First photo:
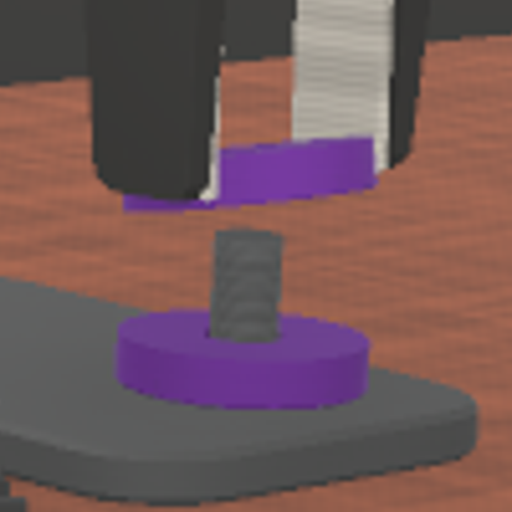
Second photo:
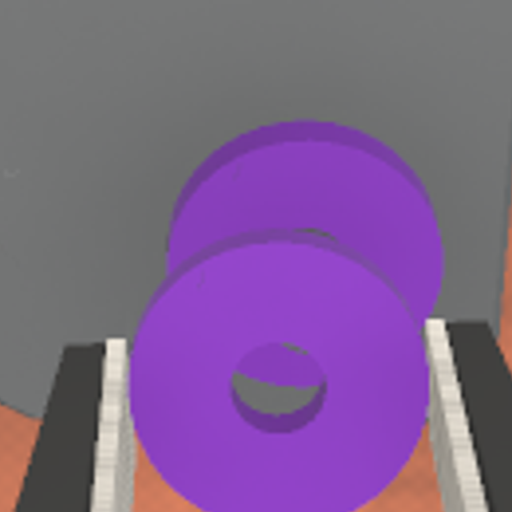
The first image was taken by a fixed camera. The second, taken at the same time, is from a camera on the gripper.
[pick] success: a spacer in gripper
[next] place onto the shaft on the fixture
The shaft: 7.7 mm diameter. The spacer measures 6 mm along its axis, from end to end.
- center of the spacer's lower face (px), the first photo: (250, 199)
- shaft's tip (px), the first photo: (248, 235)
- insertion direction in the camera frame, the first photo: [-0.04, 0.98, 0.18]
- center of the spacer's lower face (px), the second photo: (276, 370)
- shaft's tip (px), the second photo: (309, 319)
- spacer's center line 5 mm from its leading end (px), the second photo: (278, 386)
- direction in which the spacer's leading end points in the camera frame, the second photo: [0.05, -0.20, 0.98]
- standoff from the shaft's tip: 4.8 mm
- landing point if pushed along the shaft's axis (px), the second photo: (275, 346)
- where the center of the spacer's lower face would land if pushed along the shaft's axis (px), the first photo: (248, 242)
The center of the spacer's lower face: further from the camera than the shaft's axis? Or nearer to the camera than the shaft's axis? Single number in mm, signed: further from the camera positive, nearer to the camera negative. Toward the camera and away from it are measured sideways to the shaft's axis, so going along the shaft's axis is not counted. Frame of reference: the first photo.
-4.5
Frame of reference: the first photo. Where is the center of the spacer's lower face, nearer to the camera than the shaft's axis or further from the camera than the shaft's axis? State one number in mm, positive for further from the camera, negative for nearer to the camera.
-4.5
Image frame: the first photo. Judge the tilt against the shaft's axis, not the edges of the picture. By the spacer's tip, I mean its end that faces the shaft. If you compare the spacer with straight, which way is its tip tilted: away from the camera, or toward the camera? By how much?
Toward the camera, 7.8 degrees
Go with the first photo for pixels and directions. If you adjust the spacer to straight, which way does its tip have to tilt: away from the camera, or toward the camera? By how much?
Away from the camera, 7.8 degrees
